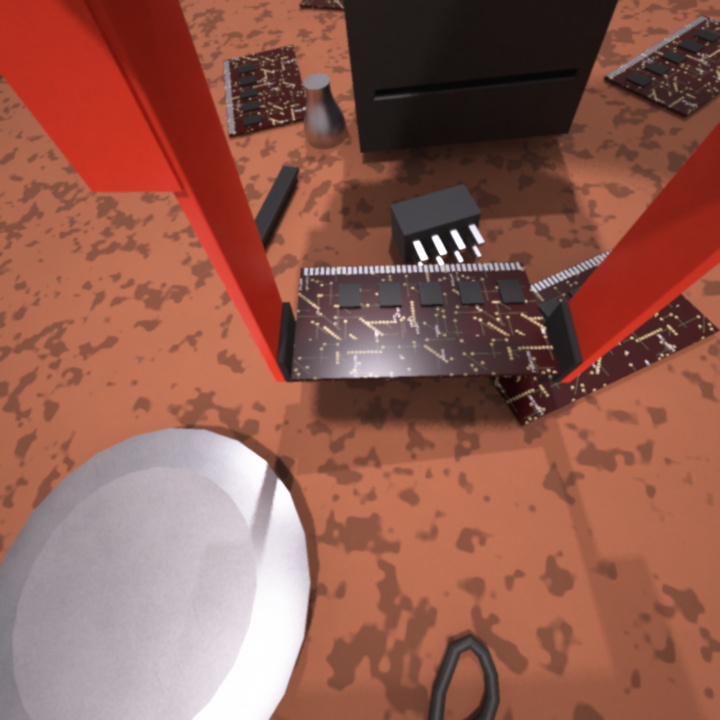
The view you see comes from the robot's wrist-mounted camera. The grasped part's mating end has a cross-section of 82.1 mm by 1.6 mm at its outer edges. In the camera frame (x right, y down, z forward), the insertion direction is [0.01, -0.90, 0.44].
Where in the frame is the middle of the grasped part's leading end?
[411, 266]
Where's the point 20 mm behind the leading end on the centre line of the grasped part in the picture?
[416, 307]
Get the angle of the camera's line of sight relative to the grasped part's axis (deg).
44
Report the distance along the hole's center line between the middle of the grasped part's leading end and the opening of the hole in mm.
83 mm
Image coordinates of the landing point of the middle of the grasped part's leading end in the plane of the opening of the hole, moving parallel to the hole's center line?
[402, 125]
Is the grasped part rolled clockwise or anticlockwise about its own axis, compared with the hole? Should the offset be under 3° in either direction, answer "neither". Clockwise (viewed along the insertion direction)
clockwise
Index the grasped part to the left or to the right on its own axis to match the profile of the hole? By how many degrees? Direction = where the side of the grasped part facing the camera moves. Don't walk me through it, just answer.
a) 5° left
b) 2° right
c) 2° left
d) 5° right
a
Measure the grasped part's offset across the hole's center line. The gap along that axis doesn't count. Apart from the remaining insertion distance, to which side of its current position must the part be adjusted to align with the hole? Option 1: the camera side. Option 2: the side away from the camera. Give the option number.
1
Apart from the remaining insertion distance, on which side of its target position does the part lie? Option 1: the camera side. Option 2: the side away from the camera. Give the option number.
2
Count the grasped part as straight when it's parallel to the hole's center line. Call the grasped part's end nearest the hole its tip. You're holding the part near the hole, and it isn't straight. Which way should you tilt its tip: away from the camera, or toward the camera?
toward
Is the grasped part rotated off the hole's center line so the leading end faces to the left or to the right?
left
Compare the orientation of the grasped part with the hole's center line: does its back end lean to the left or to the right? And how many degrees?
4° right
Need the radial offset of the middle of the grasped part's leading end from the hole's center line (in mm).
33
